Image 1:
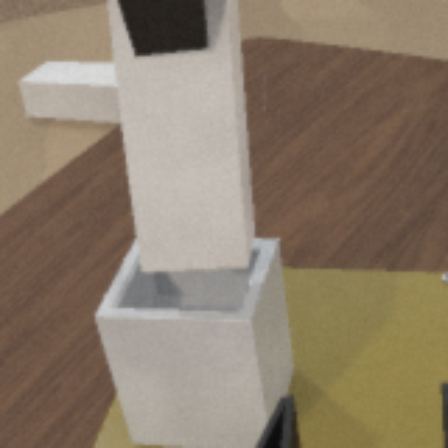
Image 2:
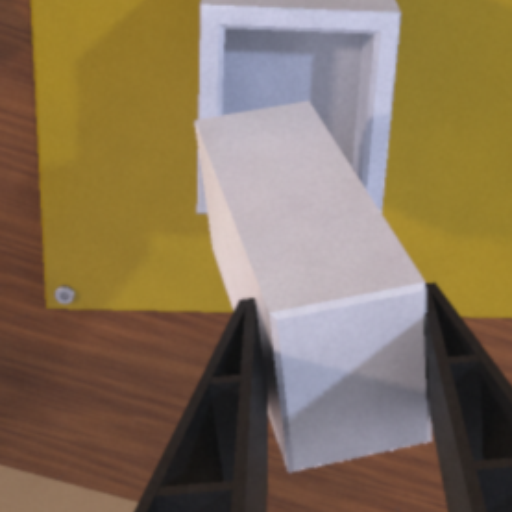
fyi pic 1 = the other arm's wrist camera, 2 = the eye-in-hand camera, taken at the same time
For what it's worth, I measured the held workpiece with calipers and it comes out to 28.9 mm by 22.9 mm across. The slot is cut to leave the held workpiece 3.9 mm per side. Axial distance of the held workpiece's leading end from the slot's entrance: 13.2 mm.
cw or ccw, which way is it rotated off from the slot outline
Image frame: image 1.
ccw

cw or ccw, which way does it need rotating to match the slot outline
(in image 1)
cw

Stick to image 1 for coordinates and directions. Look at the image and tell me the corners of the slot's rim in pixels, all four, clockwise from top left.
(146, 245), (259, 246), (237, 309), (115, 305)

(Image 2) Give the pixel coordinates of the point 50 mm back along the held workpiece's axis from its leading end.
(316, 298)

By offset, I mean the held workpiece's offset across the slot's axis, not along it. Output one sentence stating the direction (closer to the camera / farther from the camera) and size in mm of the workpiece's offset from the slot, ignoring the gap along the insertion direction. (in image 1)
The workpiece is 9.8 mm closer to the camera.

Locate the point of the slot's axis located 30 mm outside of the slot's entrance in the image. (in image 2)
(303, 175)

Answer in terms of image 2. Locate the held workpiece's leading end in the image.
(259, 175)

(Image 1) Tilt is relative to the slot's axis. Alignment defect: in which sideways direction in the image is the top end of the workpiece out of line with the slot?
Right

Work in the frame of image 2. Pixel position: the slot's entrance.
(295, 117)

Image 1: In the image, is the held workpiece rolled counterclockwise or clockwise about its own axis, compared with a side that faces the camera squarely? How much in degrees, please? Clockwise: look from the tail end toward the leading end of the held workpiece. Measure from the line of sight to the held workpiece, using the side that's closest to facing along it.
clockwise, 10°

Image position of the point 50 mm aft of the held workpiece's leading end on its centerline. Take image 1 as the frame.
(182, 78)

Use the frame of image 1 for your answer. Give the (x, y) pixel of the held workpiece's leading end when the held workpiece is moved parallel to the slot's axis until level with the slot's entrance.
(207, 291)

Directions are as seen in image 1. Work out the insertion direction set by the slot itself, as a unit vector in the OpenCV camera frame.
[0.06, 0.75, 0.66]

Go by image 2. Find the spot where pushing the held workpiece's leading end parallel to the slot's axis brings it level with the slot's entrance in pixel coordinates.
(257, 149)

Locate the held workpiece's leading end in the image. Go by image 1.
(200, 253)

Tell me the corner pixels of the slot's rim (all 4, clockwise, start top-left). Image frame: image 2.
(224, 29), (375, 35), (360, 198), (220, 194)

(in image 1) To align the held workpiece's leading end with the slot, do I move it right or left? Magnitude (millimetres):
left, 4.3 mm

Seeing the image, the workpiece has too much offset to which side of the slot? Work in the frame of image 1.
The right

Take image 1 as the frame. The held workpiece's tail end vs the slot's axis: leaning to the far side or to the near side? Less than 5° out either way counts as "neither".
far side

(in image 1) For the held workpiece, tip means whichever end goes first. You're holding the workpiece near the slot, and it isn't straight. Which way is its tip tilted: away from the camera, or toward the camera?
toward

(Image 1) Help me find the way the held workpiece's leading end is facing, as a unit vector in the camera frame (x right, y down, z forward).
[0.03, 0.85, 0.52]

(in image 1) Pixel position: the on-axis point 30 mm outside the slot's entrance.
(172, 187)

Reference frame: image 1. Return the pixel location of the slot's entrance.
(189, 275)

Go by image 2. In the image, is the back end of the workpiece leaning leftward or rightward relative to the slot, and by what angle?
Rightward, 10°
